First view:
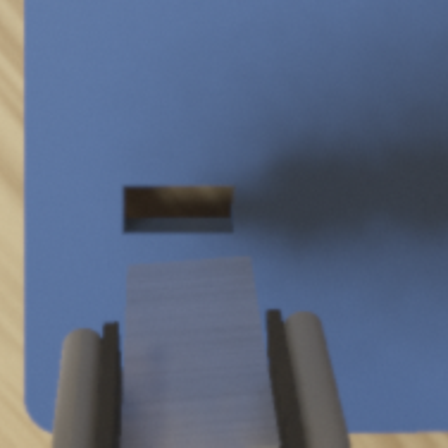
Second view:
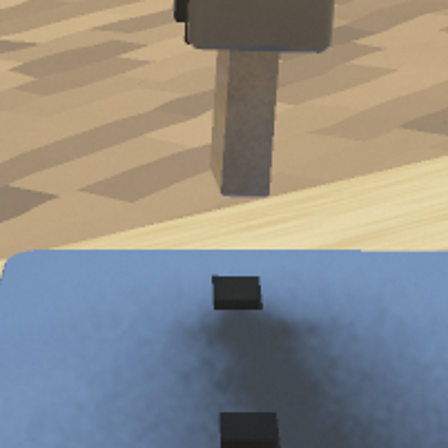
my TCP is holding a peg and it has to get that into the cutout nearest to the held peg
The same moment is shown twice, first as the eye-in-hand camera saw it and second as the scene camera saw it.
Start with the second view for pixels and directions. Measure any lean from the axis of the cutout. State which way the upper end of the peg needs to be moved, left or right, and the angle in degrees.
Left, 3 degrees

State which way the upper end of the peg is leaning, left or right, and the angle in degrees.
Right, 3 degrees

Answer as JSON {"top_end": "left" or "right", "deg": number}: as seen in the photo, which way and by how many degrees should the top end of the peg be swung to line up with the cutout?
{"top_end": "left", "deg": 3}

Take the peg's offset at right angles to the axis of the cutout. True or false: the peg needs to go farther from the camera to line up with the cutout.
True
